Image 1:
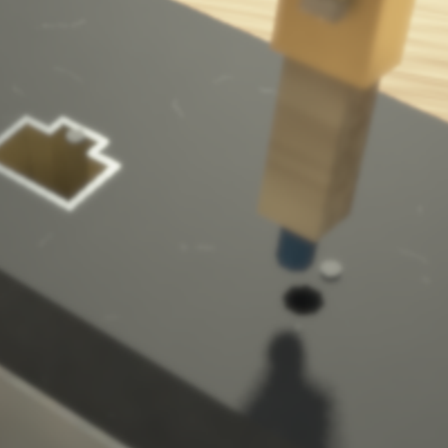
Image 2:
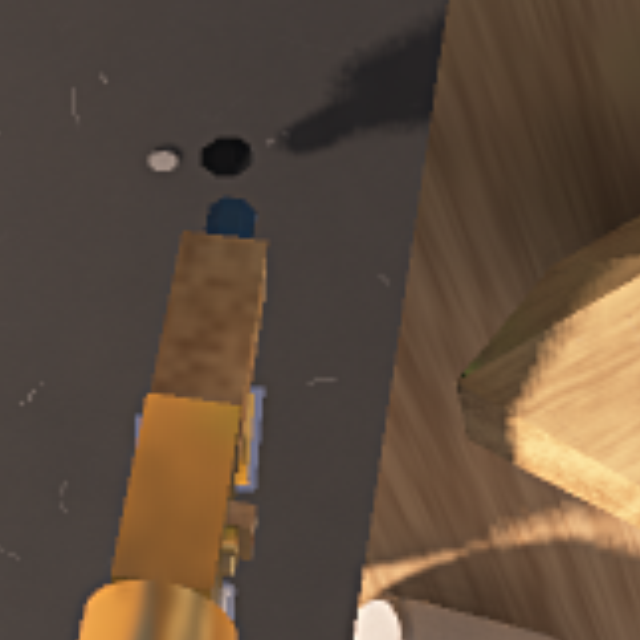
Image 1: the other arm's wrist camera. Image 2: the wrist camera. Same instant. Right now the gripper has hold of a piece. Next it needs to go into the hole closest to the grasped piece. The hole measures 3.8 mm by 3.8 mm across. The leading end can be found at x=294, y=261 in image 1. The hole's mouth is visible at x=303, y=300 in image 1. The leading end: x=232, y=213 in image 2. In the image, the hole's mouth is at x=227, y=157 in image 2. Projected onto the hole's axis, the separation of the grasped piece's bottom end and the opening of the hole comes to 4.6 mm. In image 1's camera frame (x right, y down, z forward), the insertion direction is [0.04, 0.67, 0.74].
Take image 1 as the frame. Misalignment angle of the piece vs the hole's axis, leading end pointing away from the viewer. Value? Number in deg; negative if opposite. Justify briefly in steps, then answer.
Leading end at x=294, y=261
20 mm back along its center line: x=331, y=72
If it were straight, that would be at x=307, y=95
The difference has a component of 28.5 px away from the viewer
At about 7.82 px/mm, that's 28.5 / 7.82 = 3.6 mm
Its back end leans asin(3.6 / 20) = 10° that way, so its leading end points toward the viewer
Final answer: -10

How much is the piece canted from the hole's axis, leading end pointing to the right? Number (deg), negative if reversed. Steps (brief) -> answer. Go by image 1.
Leading end at x=294, y=261
20 mm back along its center line: x=331, y=72
If it were straight, that would be at x=307, y=95
The difference has a component of 22.2 px to the right
At about 12.22 px/mm, that's 22.2 / 12.22 = 1.8 mm
Its back end leans asin(1.8 / 20) = 5° that way, so its leading end points to the left
Final answer: -5

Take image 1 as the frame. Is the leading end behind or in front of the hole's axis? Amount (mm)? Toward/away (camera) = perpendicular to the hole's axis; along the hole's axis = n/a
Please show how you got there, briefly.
Image 1: leading end at x=294, y=261, hole at x=303, y=300
Image 2: leading end at x=232, y=213, hole at x=227, y=157
Let g be the gap along the axis, d the offset away from image 1's camera, and s the offset to the right in image 1
s ≈ -1.2 mm
In image 1 it looks 3.5 mm out along the axis: 0.66 g + 0.75 d + 0.01 s = 3.5
In image 2 it looks -0.1 mm across the axis (right is positive): -0.92 d - 0.38 s = -0.1
Solving: g = 4.6 mm, d = 0.6 mm
Final answer: 0.6 mm behind

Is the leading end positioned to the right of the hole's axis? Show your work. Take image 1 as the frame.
Leading end at x=294, y=261, hole at x=303, y=300
Gap along the axis ≈ 4.6 mm
Pushed straight in, it lands at x=291, y=294
Its miss has a component of 12.4 px to the left
Scale that way ≈ 10.62 px/mm
Offset = 12.4 / 10.62 = 1.2 mm
Final answer: No
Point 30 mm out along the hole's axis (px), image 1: x=326, y=48
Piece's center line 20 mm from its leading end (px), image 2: x=195, y=427
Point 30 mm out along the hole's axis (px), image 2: x=268, y=482
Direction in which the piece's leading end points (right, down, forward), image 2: [0.25, -0.65, 0.72]
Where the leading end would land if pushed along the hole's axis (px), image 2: x=227, y=170

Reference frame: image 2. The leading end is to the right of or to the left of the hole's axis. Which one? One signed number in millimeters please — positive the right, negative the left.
-0.1

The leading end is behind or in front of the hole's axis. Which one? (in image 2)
Behind

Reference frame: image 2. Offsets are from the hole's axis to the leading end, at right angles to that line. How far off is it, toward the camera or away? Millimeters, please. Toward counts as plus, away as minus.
-1.3 mm
